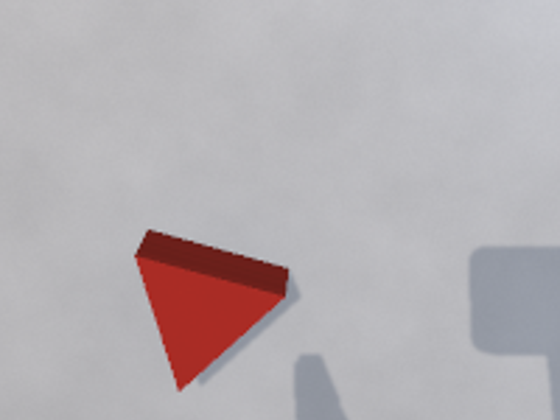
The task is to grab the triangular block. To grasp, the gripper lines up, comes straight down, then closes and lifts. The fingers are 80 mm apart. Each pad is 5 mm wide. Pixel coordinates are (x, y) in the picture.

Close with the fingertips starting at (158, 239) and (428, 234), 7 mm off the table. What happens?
A finger hits the triangular block on the way in.
